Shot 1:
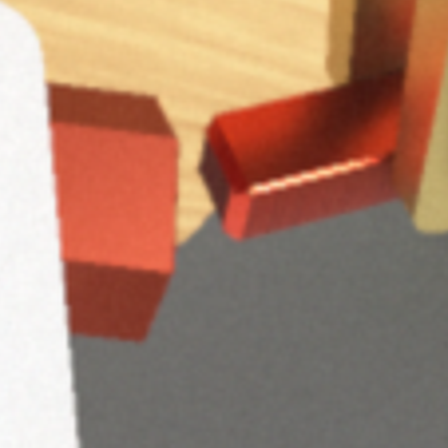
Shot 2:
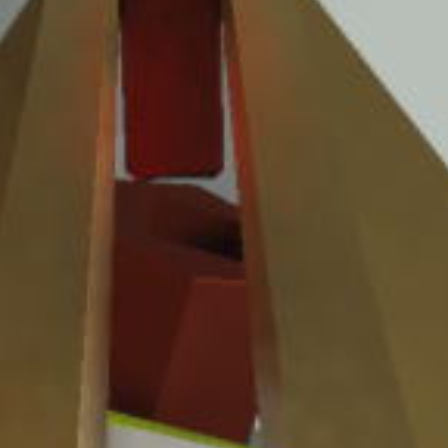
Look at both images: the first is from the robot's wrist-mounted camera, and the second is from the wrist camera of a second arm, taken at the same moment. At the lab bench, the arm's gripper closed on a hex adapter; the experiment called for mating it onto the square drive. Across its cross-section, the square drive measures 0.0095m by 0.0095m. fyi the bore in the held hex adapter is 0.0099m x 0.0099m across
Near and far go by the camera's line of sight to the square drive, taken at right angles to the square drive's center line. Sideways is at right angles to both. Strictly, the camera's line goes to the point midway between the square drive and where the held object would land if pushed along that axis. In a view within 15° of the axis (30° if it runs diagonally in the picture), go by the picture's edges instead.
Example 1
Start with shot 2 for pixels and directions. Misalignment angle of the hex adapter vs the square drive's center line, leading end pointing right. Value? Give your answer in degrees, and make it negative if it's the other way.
18
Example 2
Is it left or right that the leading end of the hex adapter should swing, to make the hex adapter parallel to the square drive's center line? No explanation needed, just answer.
left
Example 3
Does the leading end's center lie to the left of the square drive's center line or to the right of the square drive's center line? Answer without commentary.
right
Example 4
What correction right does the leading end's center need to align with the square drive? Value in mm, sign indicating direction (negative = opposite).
-1.9
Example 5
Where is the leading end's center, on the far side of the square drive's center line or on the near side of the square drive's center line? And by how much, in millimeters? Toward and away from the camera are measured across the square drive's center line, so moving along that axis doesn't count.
0.0 mm
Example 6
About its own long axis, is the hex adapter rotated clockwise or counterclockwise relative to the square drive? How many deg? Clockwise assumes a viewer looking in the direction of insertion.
4° counterclockwise
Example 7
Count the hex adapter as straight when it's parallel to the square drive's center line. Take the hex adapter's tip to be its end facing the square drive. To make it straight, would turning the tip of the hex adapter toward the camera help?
Yes
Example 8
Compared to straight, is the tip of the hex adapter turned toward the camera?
No
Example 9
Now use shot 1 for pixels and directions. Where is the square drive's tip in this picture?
(213, 180)
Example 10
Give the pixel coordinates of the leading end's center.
(152, 214)
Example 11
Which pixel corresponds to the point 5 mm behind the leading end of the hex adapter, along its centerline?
(102, 208)
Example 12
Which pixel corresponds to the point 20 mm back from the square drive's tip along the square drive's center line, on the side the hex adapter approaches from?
(23, 228)
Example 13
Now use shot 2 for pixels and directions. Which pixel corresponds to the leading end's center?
(196, 227)
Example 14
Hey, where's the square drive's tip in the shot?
(174, 160)
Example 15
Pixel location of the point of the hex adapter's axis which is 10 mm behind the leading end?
(168, 321)
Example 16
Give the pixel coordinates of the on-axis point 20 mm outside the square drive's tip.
(180, 340)
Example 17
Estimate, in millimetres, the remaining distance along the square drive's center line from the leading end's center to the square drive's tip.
7.3 mm
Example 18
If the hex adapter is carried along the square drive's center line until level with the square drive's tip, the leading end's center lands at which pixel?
(194, 160)
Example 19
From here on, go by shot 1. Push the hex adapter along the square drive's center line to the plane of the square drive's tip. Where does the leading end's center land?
(221, 196)
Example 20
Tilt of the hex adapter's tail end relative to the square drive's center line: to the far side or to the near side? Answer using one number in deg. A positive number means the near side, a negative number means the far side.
-1
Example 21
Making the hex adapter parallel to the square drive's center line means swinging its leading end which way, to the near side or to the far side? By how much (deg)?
1° to the far side
